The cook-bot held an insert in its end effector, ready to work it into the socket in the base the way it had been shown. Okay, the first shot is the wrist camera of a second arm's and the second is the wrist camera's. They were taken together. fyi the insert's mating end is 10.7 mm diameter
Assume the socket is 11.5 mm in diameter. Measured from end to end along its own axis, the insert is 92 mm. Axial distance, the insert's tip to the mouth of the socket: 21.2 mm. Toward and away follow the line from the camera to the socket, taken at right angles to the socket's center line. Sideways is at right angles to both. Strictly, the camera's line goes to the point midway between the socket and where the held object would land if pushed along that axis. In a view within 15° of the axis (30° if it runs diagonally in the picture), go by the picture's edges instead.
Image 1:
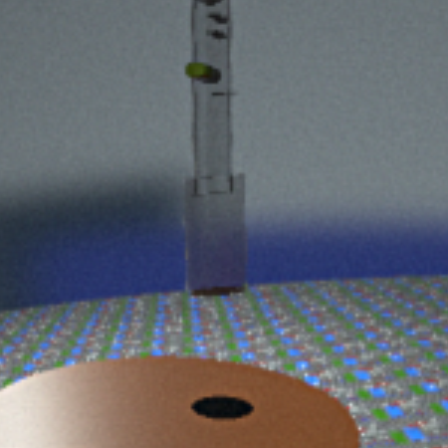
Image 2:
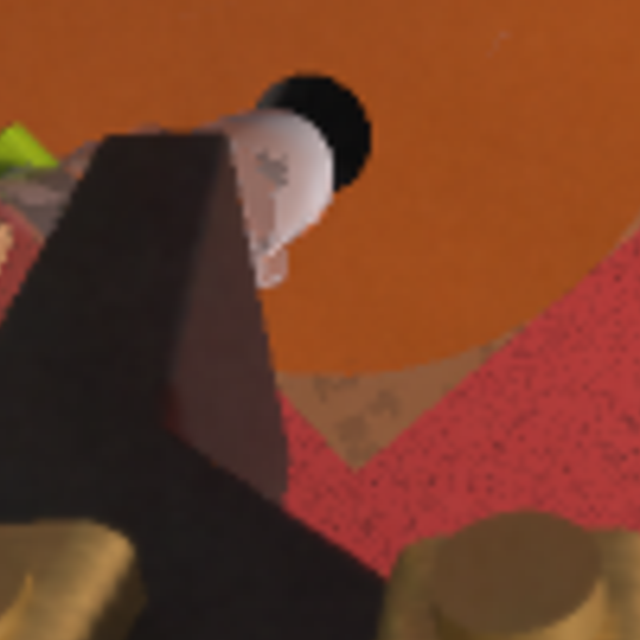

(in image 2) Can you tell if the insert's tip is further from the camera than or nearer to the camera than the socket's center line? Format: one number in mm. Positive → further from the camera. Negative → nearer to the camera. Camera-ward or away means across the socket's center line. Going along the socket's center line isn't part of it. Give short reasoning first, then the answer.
Image 2: leading end at (268, 173), socket at (310, 135)
Image 1: leading end at (217, 291), socket at (222, 407)
Let g be the gap along the axis, d the offset away from image 2's camera, and s the offset downward in image 2
s ≈ 1.2 mm
In image 2 it looks 4.3 mm out along the axis: 0.33 g + 0.94 d - 0.01 s = 4.3
In image 1 it looks 20.6 mm out along the axis: 0.93 g - 0.2 d + 0.32 s = 20.6
Solving: g = 21.1 mm, d = -2.8 mm
So: -2.8
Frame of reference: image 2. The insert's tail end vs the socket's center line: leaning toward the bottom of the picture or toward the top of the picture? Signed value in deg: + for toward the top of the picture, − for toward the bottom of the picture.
0
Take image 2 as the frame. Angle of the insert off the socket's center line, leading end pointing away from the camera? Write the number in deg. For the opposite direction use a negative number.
+6
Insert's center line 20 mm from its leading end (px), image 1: (213, 179)
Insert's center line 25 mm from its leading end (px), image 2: (176, 221)
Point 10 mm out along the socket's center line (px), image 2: (275, 153)
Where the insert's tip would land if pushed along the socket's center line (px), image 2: (343, 133)
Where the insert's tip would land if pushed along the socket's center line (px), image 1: (213, 401)
